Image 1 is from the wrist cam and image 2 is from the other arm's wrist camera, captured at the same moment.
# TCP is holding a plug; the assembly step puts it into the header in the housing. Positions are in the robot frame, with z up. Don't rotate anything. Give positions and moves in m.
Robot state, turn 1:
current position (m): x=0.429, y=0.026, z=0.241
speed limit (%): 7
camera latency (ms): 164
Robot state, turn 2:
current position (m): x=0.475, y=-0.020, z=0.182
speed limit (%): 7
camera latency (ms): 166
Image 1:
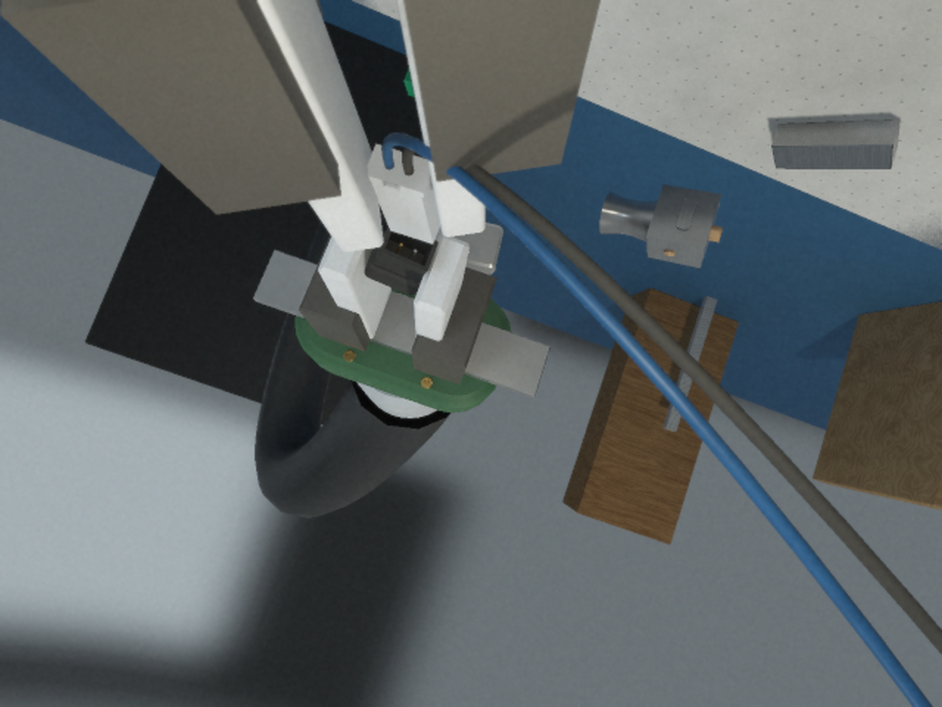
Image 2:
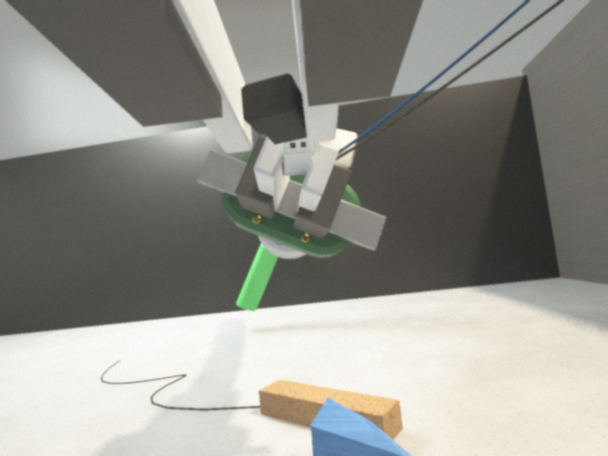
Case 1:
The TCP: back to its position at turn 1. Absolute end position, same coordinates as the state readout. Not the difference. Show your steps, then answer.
Now at x=0.475, y=-0.020, z=0.182
Move by x=-0.046, y=0.046, z=0.059
x: 0.475 - 0.046 = 0.429
y: -0.020 + 0.046 = 0.026
z: 0.182 + 0.059 = 0.241
Final answer: x=0.429, y=0.026, z=0.241

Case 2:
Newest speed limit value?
7%
